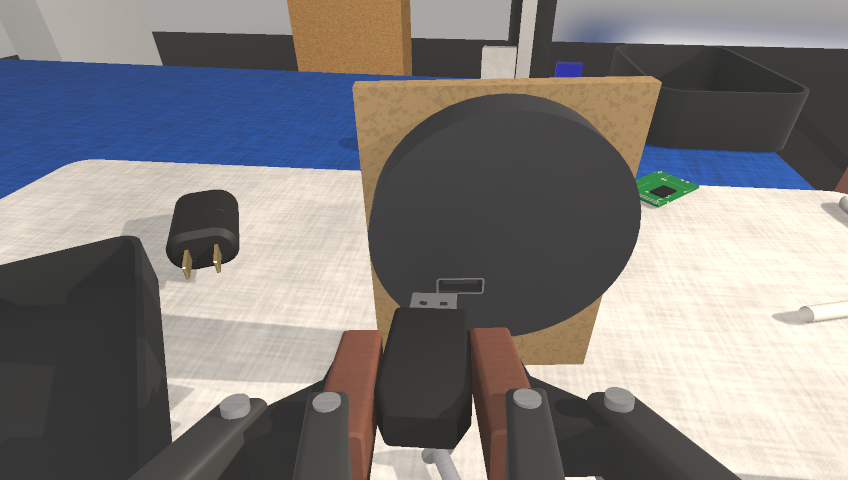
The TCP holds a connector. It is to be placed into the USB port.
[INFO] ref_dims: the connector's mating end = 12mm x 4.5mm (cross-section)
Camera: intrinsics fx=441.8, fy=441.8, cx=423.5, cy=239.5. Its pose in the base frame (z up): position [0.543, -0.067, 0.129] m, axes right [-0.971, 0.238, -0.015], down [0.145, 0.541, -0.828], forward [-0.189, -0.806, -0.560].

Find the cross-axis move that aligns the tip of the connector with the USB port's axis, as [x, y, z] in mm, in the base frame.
[-7.1, 1.7, 1.2]
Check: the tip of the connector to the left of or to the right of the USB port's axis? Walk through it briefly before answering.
Tip at [434, 300], USB port at [460, 286]
Gap along the axis ≈ 4.1 mm
Pushed straight in, it lands at [434, 290]
Its miss has a component of 26.4 px to the left
Scale that way ≈ 3.58 px/mm
Offset = 26.4 / 3.58 = 7.4 mm
So: Left
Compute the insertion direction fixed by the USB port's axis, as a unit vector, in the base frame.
[-0.23, -0.97, 0.00]
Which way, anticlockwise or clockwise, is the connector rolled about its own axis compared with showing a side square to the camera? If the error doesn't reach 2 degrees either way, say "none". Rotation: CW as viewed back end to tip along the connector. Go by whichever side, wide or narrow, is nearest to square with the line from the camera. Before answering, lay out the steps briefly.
Across its tip, its midline runs from [412, 299] to [456, 300]
Square to the camera, that would run from [412, 297] to [456, 302]
So it's rolled about 5° anticlockwise
So: Anticlockwise
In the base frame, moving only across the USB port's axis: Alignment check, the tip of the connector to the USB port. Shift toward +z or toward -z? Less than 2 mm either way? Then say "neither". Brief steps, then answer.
Move to the right ≈ 7.4 mm, along [-0.97, 0.23, 0.08]
Move away from the viewer ≈ -0.7 mm, along [-0.07, 0.02, -1.00]
z: 7.4 × 0.08 + -0.7 × -1.0 = 1.3 mm
So: neither
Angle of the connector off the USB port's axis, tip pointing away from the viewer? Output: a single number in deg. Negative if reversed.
13
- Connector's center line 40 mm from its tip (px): [422, 405]
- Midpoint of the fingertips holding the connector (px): [426, 353]
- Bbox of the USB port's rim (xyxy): [438, 279, 482, 293]
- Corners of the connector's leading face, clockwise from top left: [412, 292], [456, 293], [456, 307], [412, 306]
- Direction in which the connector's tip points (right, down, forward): [0.08, -0.37, 0.93]
